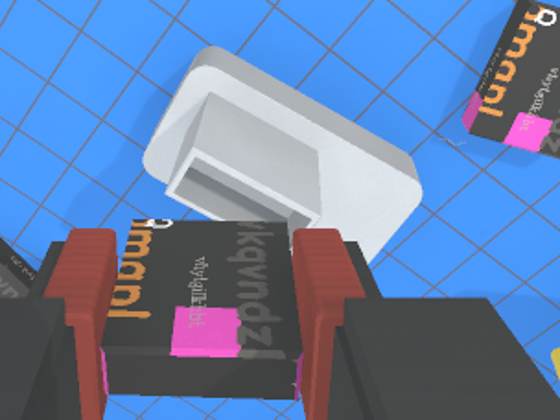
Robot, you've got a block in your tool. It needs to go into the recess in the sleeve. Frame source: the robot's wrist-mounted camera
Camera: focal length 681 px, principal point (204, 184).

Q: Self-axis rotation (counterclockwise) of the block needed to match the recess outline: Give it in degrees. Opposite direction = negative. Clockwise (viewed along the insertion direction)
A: -28.5

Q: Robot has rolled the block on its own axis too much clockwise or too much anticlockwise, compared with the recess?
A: anticlockwise

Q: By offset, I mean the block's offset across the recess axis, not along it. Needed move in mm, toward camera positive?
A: -6 mm

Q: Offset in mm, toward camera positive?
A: 6 mm

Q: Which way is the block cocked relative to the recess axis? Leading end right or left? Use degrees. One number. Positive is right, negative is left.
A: -4.3

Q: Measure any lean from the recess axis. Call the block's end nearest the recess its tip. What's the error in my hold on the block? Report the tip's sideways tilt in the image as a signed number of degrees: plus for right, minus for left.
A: -4.3°

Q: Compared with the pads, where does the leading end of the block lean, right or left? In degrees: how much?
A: Right, 2.4 degrees

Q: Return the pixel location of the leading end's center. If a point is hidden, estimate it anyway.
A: (209, 239)

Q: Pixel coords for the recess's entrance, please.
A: (242, 206)

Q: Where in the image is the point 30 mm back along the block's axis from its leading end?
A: (202, 352)

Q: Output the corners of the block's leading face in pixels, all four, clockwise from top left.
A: (137, 220), (282, 223), (280, 257), (139, 254)

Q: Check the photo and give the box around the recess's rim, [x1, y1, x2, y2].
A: [173, 156, 312, 253]

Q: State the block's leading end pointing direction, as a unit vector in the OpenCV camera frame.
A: [0.04, -0.47, 0.88]

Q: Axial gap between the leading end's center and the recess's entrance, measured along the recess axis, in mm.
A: 24 mm

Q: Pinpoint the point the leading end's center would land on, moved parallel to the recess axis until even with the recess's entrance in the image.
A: (222, 177)
